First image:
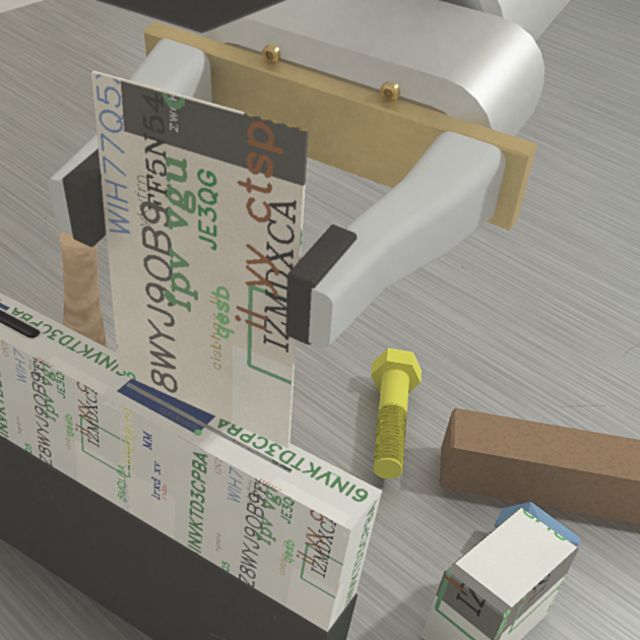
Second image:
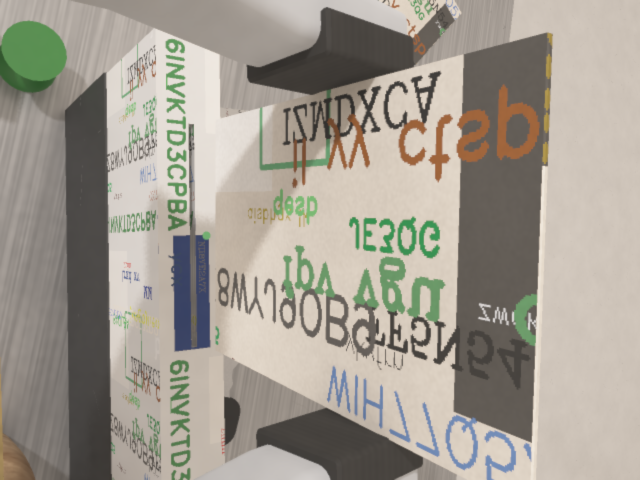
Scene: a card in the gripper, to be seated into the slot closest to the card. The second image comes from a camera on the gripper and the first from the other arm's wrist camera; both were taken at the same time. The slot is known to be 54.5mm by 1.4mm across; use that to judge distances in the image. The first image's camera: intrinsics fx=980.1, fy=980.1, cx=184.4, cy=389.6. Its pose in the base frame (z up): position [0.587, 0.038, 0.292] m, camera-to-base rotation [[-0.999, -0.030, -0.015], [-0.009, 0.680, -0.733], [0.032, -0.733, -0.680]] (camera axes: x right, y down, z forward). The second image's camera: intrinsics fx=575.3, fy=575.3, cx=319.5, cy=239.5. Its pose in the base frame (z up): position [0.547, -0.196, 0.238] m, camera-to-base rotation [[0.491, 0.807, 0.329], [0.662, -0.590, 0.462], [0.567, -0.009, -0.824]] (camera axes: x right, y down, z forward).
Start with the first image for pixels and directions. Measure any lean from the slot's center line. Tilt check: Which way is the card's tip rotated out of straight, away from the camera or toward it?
The tip is rotated 2° toward the camera.

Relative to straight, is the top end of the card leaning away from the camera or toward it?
It leans 2 degrees away from the camera.

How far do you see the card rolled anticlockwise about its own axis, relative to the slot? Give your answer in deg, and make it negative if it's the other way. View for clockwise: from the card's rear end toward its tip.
+1

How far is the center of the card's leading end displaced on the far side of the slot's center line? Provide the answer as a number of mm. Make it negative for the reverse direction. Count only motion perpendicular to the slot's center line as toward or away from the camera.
-2.0

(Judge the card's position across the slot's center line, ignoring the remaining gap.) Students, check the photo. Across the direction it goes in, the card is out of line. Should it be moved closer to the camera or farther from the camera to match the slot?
Farther

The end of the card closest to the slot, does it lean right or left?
It leans right.

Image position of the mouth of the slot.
(205, 425)

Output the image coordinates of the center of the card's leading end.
(200, 408)

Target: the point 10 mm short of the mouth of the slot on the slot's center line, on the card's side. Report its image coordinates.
(207, 399)

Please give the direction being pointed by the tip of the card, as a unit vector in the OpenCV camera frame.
[0.03, 0.76, 0.65]

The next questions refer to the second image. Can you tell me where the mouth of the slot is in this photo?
(192, 235)

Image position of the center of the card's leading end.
(216, 236)

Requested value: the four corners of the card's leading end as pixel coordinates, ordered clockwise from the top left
(215, 125), (218, 126), (218, 343), (215, 344)

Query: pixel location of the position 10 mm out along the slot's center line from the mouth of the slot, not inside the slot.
(209, 234)

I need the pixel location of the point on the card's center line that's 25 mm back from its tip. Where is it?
(270, 243)

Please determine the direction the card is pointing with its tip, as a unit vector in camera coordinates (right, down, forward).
[-0.57, -0.06, 0.82]

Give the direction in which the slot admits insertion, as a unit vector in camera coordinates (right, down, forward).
[-0.57, 0.01, 0.82]

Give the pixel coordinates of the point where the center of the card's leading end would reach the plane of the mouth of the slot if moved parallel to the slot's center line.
(202, 236)

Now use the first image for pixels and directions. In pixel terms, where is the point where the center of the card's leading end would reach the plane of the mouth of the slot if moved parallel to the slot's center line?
(199, 430)
